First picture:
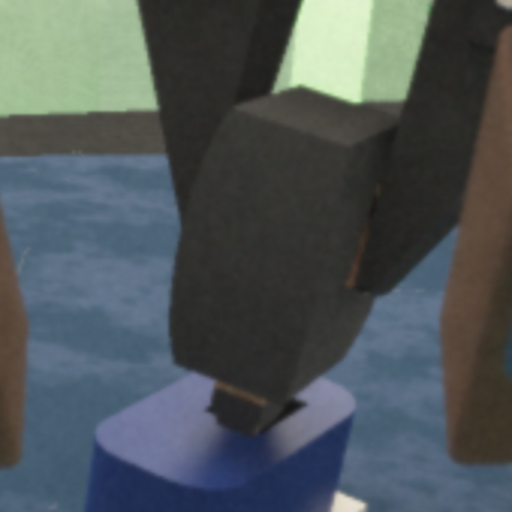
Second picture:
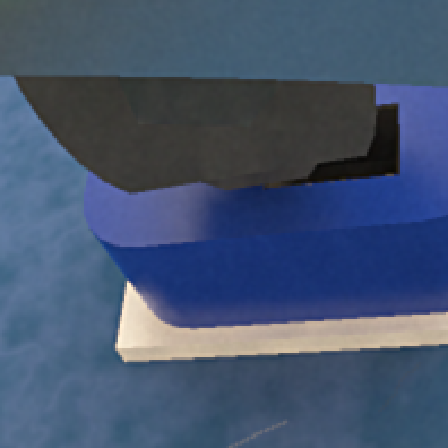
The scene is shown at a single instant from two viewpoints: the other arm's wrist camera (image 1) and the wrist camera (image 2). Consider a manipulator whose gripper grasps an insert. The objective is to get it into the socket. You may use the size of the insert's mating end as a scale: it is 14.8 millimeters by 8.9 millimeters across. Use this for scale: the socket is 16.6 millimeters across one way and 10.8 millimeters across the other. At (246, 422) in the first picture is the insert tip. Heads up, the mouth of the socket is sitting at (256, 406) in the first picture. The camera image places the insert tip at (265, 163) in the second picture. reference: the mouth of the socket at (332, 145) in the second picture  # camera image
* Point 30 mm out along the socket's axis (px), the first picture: (289, 242)
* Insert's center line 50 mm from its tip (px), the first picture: (318, 131)
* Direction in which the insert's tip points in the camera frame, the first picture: [-0.21, 0.86, 0.47]
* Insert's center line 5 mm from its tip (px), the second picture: (256, 140)
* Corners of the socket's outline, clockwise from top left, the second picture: (272, 119), (396, 105), (396, 172), (266, 185)
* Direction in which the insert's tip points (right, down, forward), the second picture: [0.33, 0.46, 0.82]
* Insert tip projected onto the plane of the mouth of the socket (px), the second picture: (267, 168)
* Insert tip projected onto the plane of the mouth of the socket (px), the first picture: (245, 426)

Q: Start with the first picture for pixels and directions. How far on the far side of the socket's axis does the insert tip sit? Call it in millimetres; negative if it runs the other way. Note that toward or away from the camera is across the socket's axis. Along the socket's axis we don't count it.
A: -9

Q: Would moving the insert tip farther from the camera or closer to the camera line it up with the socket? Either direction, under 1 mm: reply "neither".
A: Farther

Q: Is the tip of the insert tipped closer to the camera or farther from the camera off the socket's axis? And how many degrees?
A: Closer, 2°

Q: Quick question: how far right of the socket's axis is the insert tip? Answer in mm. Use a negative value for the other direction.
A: -1

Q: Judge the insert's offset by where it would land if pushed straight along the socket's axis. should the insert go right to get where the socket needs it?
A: yes

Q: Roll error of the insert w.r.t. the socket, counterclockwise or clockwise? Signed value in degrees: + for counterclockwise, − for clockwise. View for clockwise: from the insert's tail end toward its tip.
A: 6

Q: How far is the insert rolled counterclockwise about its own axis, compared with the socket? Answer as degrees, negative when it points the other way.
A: 6

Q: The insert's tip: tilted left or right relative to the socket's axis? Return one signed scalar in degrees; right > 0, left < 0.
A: -3

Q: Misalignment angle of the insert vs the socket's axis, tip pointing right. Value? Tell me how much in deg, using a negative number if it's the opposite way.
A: -3

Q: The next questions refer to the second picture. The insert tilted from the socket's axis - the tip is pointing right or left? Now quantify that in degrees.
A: Left, 2°
